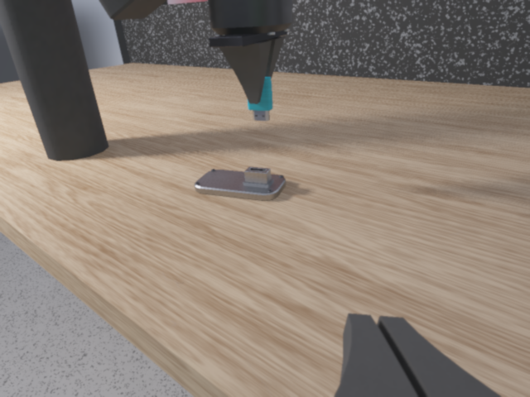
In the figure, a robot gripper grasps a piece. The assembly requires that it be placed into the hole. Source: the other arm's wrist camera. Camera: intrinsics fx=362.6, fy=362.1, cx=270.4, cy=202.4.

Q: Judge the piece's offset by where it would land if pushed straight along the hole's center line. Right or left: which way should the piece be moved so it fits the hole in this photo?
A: left

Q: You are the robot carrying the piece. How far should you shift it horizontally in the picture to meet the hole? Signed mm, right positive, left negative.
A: -6.2 mm

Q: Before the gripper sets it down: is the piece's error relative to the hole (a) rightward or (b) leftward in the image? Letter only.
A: a
